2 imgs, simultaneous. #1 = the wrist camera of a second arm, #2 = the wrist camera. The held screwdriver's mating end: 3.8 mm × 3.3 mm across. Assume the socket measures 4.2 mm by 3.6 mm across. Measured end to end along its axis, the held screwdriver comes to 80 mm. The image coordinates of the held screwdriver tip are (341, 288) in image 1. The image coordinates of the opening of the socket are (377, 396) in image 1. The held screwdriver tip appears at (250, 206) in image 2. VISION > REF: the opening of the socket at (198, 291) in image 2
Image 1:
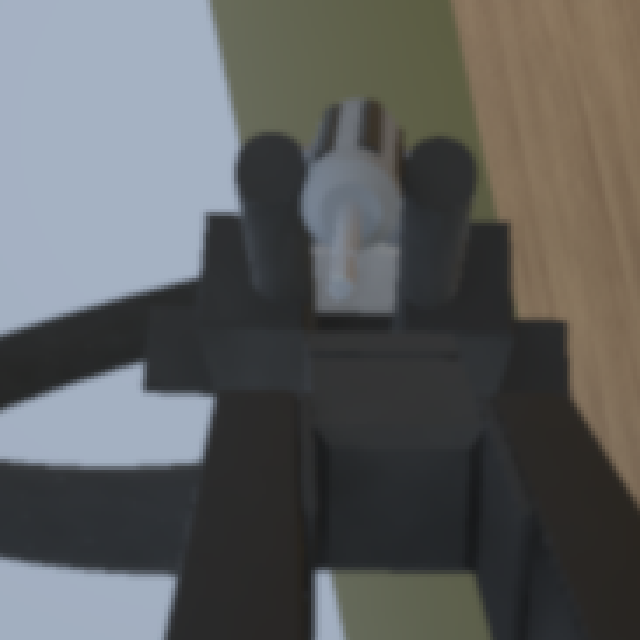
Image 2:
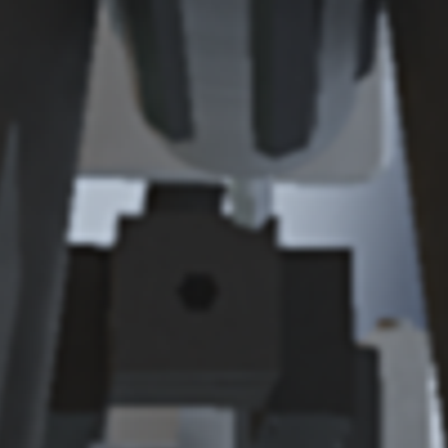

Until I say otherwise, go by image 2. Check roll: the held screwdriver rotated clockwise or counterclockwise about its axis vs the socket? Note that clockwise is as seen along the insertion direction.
clockwise
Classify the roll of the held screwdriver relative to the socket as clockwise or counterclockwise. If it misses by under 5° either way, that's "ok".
clockwise
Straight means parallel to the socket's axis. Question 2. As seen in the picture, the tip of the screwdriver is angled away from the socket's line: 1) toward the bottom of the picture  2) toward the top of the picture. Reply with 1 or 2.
1
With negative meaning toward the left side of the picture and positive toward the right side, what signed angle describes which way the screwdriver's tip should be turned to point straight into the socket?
-5°
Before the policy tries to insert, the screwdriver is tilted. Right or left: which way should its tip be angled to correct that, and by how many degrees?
Left, 5 degrees
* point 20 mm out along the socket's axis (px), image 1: (365, 328)
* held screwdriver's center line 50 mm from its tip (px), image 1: (353, 180)
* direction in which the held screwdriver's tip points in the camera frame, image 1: [-0.10, 0.25, -0.96]
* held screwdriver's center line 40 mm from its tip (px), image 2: (245, 47)
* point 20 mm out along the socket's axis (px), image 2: (212, 245)
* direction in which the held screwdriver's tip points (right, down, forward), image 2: [0.01, 0.39, 0.92]
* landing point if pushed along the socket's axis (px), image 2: (221, 290)
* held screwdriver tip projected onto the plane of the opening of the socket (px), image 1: (357, 395)
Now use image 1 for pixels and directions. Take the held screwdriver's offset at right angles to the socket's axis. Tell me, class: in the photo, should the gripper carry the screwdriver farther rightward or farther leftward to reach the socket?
It should carry it farther rightward.
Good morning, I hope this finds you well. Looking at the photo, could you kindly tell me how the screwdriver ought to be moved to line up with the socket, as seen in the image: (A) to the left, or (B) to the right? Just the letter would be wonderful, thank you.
B
